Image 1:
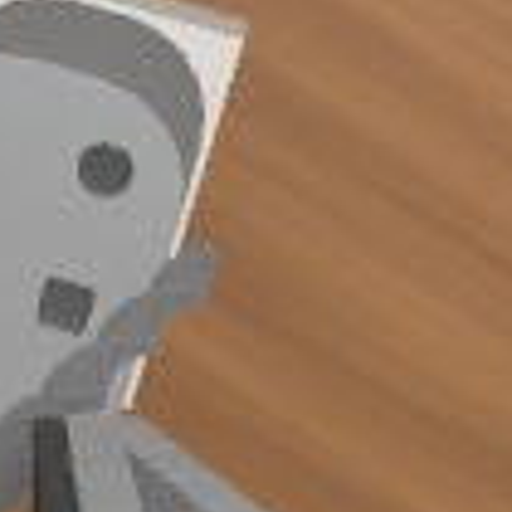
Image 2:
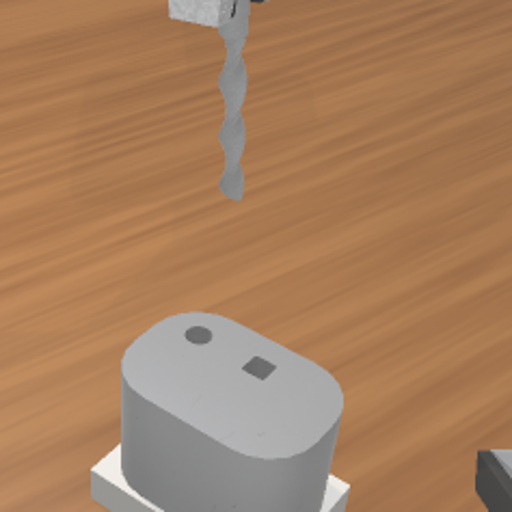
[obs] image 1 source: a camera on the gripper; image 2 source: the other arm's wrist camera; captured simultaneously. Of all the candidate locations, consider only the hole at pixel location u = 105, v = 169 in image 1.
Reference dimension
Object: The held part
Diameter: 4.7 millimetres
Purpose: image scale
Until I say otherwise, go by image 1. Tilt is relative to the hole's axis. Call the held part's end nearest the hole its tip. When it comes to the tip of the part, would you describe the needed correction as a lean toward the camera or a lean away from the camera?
Away
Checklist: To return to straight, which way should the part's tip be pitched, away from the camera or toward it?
The tip should be pitched 5° away from the camera.
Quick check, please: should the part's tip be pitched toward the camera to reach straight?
No
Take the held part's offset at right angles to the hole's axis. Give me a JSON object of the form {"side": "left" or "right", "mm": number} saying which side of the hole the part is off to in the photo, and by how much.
{"side": "right", "mm": 10.7}
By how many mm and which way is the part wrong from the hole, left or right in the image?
10.7 mm right
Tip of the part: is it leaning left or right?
Right.
